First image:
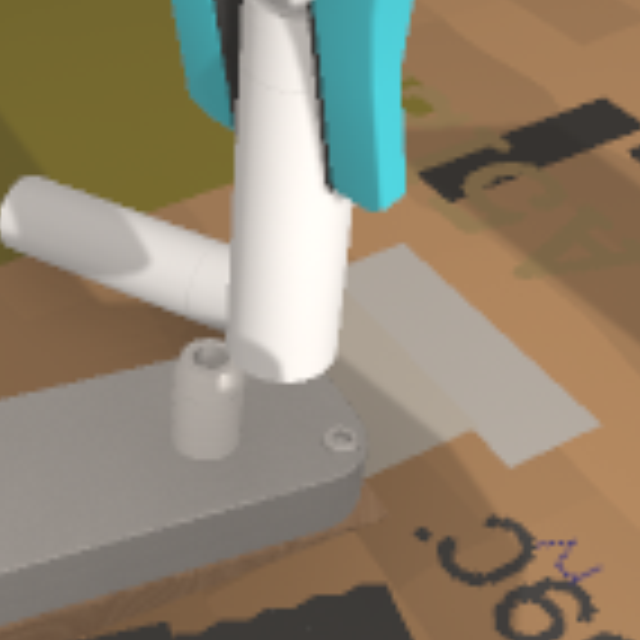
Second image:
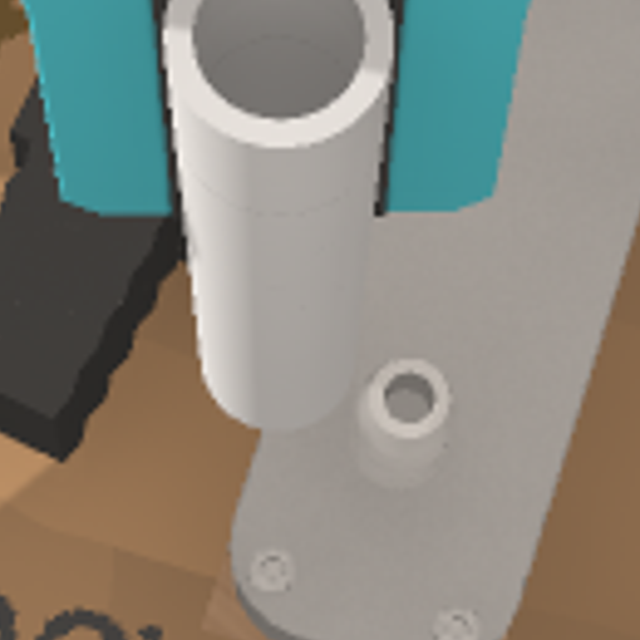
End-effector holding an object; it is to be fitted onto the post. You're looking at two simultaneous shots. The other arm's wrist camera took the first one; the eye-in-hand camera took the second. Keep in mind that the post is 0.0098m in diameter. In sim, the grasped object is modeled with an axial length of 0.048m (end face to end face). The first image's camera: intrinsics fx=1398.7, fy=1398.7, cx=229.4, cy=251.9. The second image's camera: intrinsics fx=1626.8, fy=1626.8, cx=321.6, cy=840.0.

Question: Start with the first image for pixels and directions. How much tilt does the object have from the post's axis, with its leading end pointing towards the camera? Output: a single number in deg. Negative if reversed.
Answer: -2

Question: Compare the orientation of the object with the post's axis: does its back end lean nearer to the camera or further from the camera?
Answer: Nearer

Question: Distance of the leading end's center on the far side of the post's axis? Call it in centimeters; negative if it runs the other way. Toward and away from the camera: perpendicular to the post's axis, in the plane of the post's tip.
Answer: -0.9

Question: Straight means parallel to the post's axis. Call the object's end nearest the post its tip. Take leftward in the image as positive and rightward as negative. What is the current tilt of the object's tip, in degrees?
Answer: -2°

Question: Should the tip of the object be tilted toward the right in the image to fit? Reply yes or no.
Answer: no

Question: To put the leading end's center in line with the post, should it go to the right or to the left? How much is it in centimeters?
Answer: 0.9 cm left

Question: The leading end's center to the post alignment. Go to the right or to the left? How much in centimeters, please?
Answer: 0.9 cm left
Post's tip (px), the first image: (211, 357)
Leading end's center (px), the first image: (281, 347)
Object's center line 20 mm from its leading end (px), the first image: (291, 214)
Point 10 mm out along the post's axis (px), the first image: (215, 296)
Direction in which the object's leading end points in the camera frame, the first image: [-0.04, 0.80, 0.60]
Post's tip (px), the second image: (409, 398)
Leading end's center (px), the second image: (278, 357)
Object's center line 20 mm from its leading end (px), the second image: (278, 254)
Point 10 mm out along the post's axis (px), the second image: (418, 361)
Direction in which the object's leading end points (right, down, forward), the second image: [-0.03, 0.10, 0.99]
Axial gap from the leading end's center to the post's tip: 1.0 cm
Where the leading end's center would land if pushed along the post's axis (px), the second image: (277, 394)
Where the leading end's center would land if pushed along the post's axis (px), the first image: (274, 407)

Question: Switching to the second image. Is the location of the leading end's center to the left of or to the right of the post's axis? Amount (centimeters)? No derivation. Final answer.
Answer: 1.2 cm left

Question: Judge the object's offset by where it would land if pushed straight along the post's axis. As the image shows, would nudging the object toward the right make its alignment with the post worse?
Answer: No
